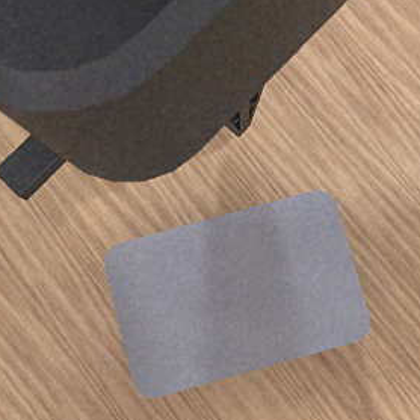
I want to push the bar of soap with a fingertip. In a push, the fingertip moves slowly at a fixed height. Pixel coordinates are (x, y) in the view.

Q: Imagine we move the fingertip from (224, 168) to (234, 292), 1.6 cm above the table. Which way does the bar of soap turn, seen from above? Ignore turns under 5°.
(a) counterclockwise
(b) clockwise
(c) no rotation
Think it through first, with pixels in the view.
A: In the view, it goes mostly down.
The center of mass is at (237, 292).
The push's line passes through the center of mass.
Pushing down, through the center of mass, slides it with almost no turn.
Answer: c
